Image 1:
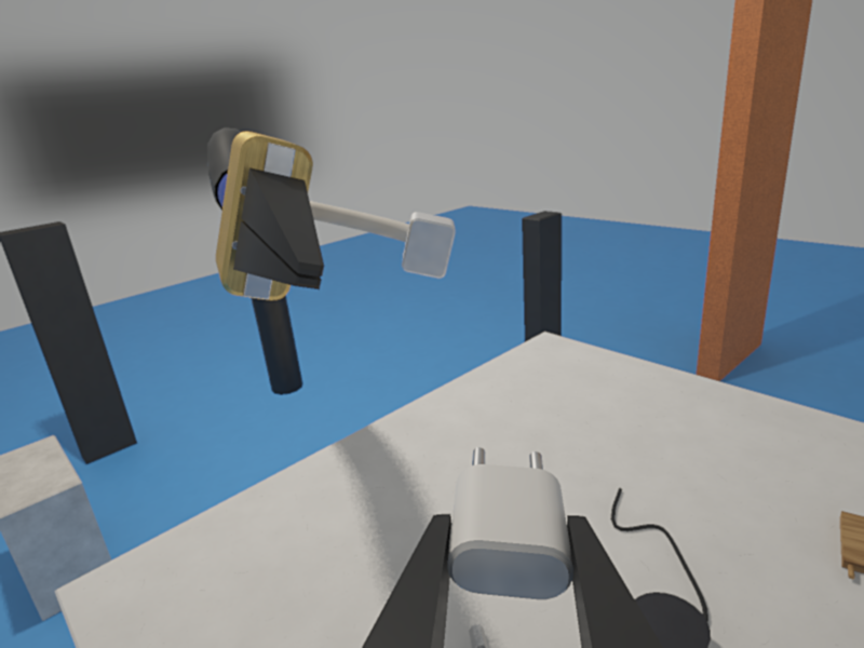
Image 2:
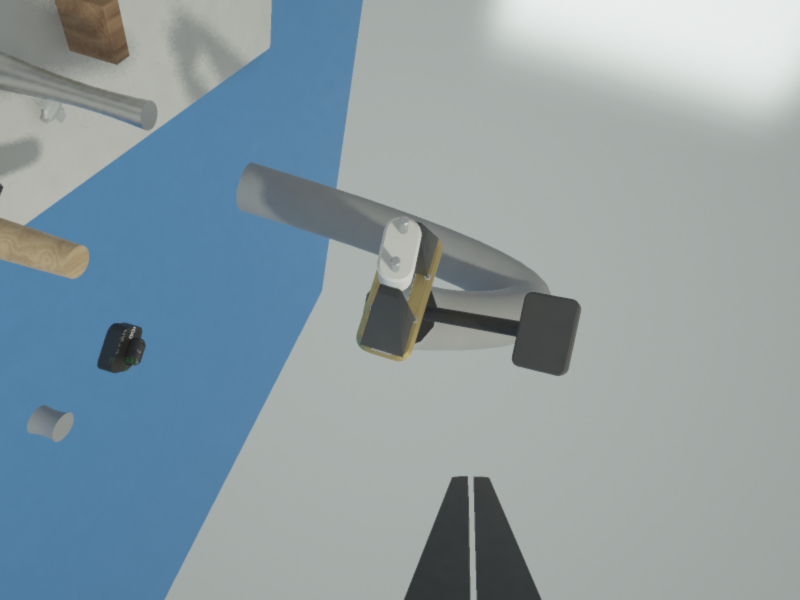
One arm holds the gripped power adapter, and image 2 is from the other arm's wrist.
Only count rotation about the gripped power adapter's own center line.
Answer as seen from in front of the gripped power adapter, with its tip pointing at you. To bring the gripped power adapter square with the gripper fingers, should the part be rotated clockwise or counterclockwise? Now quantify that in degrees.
clockwise, 5°
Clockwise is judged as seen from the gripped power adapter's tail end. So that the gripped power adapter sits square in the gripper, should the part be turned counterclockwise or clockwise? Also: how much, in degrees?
counterclockwise, 5°
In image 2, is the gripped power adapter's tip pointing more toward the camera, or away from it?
toward
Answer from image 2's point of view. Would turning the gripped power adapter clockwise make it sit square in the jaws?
yes
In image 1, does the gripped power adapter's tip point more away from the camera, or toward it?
away
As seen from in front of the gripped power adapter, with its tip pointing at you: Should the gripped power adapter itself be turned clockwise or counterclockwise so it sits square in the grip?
clockwise
